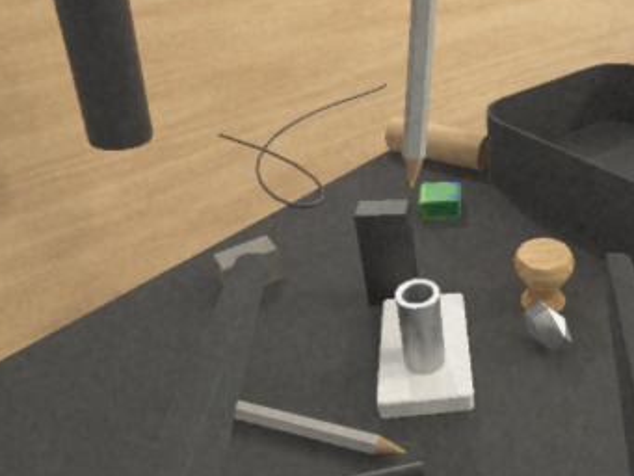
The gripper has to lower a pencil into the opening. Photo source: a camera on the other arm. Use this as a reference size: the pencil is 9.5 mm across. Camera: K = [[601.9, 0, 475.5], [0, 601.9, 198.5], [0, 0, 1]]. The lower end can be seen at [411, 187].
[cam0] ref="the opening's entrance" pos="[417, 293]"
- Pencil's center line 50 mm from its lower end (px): [419, 63]
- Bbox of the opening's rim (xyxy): [401, 282, 433, 303]
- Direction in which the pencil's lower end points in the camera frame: [-0.10, 0.94, 0.31]
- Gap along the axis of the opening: 65.3 mm
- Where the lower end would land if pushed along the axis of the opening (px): [425, 308]
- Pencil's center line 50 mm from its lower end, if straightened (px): [398, 69]
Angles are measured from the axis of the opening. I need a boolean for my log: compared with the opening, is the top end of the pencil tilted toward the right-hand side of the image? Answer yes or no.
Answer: yes
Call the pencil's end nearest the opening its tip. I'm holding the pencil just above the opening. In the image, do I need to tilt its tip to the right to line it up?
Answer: Yes
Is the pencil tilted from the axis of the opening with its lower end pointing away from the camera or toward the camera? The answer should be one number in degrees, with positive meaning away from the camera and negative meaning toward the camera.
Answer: -11
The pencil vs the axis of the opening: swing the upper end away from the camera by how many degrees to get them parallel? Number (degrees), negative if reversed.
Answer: -11
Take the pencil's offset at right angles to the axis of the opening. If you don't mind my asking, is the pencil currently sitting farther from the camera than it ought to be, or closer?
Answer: closer
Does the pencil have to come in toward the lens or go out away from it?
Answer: out
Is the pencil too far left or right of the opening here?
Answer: right
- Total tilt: 15 degrees
